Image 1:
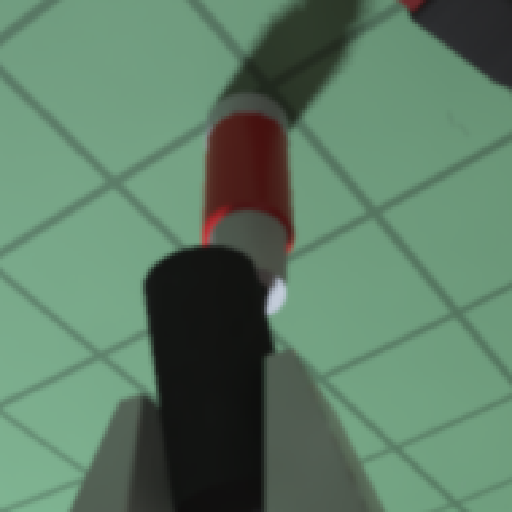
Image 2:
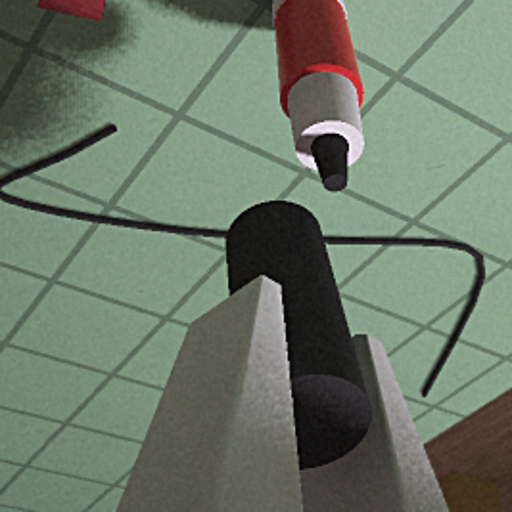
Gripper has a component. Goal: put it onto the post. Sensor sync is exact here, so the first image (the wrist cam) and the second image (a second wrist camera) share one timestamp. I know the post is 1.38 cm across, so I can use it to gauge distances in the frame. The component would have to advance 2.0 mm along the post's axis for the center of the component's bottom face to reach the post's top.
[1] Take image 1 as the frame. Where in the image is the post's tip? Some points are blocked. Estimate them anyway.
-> (249, 334)
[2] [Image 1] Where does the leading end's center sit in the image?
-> (199, 280)
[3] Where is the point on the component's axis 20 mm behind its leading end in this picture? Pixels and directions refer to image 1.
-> (221, 396)
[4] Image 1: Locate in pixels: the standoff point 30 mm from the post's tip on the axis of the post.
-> (249, 493)
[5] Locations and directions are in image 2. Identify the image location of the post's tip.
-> (335, 183)
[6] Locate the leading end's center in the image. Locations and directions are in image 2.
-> (273, 239)
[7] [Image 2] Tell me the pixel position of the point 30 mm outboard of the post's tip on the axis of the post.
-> (361, 348)
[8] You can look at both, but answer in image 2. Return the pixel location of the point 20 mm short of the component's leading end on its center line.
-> (288, 325)
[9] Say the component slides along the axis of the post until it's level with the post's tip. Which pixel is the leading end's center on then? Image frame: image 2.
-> (273, 230)
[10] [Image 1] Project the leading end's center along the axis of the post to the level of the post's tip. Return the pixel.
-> (200, 271)
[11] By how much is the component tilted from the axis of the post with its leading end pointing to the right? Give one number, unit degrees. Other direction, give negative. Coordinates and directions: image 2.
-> -5
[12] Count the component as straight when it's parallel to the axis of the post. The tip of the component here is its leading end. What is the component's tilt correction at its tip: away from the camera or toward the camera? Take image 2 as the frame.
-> The tip needs 12° toward the camera.
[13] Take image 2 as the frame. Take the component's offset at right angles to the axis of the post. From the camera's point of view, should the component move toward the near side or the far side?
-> Toward the near side.
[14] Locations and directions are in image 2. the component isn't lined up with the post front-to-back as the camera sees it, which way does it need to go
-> forward, toward the camera
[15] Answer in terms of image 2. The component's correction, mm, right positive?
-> 11.5 mm
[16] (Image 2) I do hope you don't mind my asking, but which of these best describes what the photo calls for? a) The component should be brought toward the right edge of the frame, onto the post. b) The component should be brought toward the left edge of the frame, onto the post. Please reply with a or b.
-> a
